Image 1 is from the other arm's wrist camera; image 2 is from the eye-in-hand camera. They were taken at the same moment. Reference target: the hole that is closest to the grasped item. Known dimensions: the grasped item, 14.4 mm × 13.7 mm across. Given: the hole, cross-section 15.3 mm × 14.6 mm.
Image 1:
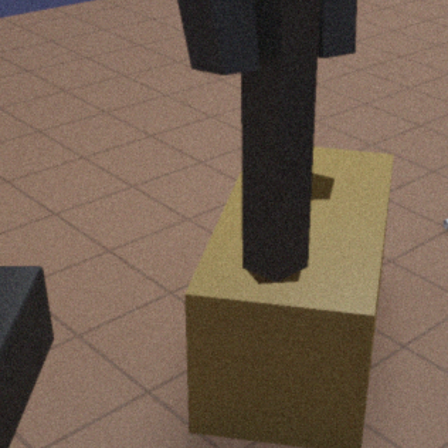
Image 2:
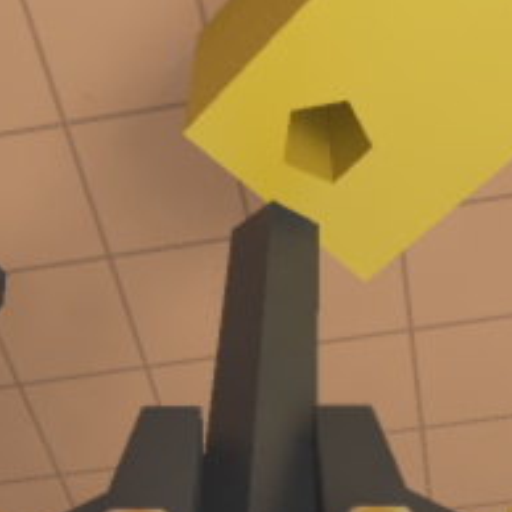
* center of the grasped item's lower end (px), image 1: [274, 261]
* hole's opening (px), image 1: [274, 268]
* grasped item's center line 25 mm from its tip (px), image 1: [276, 161]
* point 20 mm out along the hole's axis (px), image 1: [276, 194]
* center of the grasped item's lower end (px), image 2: [277, 238]
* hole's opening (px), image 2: [325, 141]
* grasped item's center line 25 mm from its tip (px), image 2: [270, 338]
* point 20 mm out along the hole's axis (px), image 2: [331, 204]
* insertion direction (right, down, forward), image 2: [-0.01, -0.65, 0.76]
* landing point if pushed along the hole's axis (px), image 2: [276, 204]
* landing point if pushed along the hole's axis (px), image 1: [273, 302]
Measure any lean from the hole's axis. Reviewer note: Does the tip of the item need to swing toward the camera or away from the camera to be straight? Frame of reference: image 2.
The tip needs to swing 3° away from the camera.
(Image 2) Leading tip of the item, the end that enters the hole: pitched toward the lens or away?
Toward the lens
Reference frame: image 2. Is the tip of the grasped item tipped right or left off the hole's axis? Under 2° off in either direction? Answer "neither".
right
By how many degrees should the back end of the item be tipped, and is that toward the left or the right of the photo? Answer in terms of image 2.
3°, toward the right.
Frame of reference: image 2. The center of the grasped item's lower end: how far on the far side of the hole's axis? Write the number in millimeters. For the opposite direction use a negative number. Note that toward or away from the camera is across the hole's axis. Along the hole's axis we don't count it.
+11.4
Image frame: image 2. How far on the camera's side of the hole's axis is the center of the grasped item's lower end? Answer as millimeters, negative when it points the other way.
-11.4
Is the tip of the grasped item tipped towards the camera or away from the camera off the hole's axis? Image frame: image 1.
away
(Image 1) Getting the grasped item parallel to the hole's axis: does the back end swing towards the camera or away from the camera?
away
